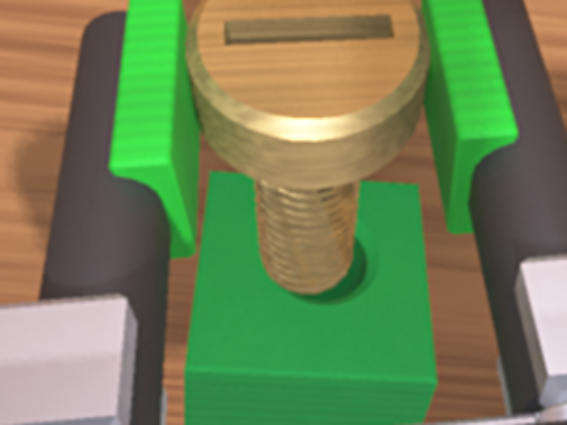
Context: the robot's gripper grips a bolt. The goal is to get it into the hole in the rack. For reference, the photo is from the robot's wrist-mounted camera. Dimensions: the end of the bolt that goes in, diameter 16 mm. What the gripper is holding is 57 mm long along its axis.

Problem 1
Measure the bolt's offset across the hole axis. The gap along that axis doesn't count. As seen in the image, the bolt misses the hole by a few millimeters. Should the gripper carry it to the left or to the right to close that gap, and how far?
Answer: To the right, 2.9 mm
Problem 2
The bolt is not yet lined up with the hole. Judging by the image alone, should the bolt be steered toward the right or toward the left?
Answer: Toward the right
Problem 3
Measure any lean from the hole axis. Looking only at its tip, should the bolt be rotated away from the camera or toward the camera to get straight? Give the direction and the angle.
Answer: Toward the camera, 7°
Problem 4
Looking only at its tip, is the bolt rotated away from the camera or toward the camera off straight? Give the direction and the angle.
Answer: Away from the camera, 7°
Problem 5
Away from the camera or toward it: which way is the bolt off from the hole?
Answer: toward
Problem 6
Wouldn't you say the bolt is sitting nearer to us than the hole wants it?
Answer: Yes
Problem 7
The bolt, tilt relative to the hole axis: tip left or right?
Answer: right
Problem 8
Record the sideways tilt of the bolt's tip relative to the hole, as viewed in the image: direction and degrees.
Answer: Right, 4°
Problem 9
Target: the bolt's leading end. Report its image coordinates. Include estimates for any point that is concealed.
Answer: (306, 251)
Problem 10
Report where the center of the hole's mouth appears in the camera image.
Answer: (322, 253)
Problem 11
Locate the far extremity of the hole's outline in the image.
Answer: (328, 215)
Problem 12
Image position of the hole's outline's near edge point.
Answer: (316, 294)
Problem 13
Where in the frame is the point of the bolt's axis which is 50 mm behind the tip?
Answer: (308, 63)
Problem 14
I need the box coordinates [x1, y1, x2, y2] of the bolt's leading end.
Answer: [263, 213, 349, 291]
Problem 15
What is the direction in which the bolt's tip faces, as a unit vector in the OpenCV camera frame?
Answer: [-0.03, 0.68, 0.73]
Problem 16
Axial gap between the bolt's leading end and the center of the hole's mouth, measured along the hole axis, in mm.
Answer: 13.7 mm
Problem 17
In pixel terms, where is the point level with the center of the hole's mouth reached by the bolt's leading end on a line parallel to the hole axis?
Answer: (300, 295)
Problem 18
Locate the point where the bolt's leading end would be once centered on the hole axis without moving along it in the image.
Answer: (330, 209)
